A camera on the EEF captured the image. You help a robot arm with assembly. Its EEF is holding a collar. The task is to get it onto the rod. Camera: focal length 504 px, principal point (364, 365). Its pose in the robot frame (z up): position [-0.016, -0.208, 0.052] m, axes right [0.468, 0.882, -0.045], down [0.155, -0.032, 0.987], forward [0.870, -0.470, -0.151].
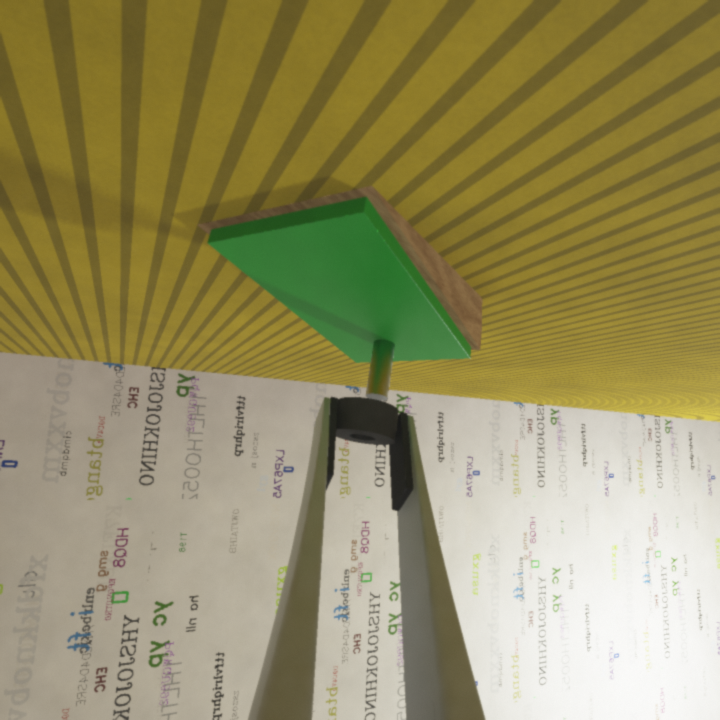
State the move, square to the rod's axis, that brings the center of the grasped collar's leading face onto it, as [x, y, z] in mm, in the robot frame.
[0.0, 3.0, 0.0]

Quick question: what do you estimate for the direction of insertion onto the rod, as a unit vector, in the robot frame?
[0.22, 0.00, -0.98]

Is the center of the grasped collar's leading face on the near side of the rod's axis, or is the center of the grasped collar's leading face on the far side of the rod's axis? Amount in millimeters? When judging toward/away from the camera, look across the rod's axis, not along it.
1.4 mm to the far side

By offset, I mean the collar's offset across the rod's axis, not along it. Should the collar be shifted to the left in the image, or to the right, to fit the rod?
It should be shifted to the right.

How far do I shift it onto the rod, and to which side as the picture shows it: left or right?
2.6 mm to the right

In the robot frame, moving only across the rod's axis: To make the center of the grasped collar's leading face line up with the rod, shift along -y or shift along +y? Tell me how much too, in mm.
3.0 mm +y

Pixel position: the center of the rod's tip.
(376, 397)

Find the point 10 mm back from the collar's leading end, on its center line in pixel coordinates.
(362, 436)

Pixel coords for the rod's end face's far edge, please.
(376, 400)

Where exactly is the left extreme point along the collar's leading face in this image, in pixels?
(335, 401)

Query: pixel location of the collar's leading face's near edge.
(368, 397)

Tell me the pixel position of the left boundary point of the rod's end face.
(365, 395)

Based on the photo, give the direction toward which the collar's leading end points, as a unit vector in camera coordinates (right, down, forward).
[0.15, -0.93, 0.33]

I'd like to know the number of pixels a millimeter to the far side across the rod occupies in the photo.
0.9

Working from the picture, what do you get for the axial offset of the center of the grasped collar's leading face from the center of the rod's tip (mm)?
3.1

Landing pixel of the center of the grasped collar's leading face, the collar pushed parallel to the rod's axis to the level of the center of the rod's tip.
(368, 397)

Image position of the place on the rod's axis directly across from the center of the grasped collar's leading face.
(375, 406)

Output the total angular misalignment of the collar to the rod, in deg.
1
